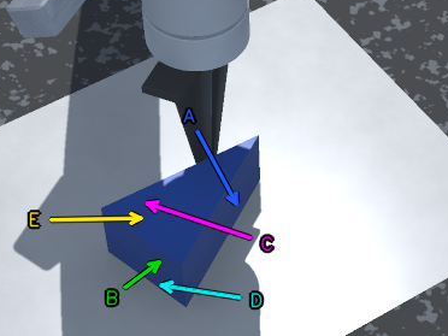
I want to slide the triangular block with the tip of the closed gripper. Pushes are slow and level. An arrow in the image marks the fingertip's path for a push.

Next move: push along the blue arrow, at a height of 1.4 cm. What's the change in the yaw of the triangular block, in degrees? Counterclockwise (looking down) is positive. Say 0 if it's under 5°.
-26
